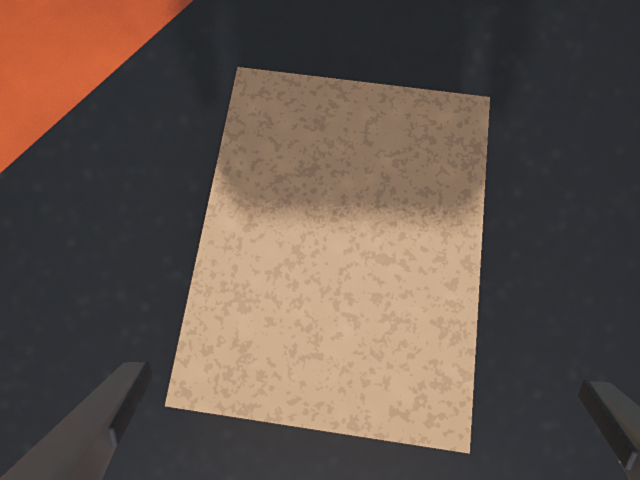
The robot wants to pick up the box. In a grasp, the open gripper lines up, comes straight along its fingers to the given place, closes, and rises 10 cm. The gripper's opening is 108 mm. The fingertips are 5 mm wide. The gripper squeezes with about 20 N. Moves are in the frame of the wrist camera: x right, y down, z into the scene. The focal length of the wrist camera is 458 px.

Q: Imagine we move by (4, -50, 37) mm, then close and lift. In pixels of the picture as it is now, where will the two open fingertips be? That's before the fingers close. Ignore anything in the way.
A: (203, 188) and (528, 199)

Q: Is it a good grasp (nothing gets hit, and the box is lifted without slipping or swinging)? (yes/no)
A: no
